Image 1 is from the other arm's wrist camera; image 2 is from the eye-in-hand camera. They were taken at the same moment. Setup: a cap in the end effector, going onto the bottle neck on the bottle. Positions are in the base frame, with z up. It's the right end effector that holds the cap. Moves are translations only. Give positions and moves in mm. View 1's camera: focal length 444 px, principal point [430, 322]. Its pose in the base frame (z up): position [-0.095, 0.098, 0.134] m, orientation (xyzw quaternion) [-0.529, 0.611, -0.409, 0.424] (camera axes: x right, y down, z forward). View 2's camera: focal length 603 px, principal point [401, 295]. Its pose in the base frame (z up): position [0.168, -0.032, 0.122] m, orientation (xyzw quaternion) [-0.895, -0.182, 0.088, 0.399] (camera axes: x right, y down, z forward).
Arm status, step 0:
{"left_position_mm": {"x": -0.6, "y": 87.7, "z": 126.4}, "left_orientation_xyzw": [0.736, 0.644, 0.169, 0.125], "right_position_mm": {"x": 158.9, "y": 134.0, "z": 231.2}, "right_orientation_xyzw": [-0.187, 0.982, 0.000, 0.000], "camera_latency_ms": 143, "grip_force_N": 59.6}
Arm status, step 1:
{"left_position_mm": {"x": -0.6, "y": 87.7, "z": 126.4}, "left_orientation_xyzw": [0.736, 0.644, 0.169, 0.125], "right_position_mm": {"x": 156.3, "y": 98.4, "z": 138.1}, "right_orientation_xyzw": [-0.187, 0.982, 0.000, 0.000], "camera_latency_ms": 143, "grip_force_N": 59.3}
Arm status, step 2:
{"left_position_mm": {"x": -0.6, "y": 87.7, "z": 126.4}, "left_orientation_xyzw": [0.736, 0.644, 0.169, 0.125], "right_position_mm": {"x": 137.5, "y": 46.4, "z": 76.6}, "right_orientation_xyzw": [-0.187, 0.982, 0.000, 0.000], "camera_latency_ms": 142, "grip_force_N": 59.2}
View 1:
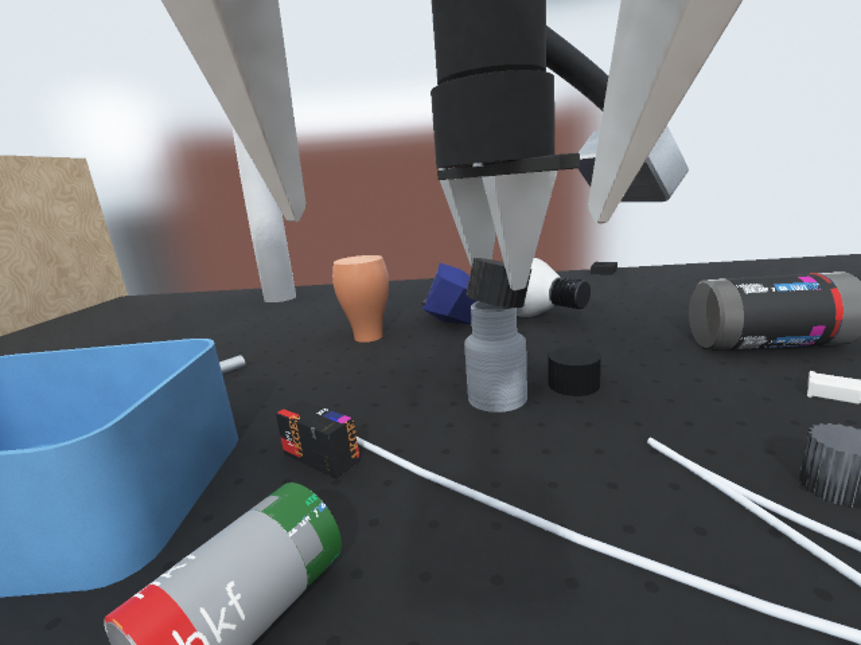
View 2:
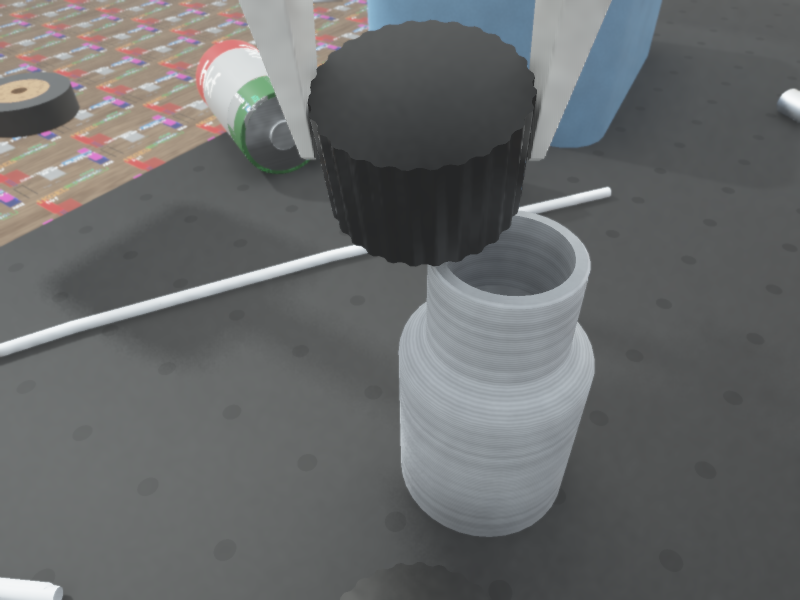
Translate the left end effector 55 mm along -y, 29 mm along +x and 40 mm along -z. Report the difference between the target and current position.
{"x": 29.0, "y": -55.0, "z": -40.0}
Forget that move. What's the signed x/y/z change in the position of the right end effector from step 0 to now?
{"x": -21.4, "y": -87.6, "z": -154.6}
